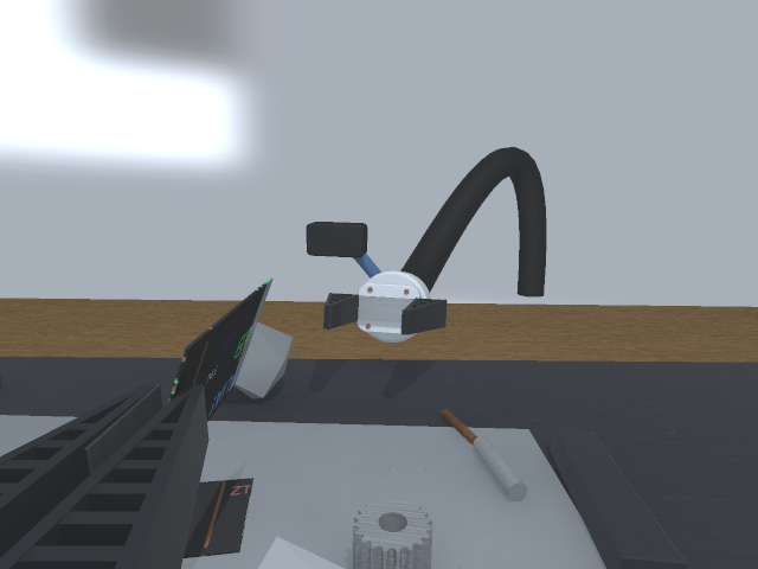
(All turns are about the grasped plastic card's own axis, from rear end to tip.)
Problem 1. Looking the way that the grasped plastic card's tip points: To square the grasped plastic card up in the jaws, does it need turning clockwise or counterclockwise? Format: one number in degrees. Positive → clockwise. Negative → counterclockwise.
-22
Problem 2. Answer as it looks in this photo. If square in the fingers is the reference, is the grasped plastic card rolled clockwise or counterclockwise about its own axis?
clockwise
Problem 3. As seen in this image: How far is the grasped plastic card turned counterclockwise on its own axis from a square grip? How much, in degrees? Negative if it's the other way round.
-22
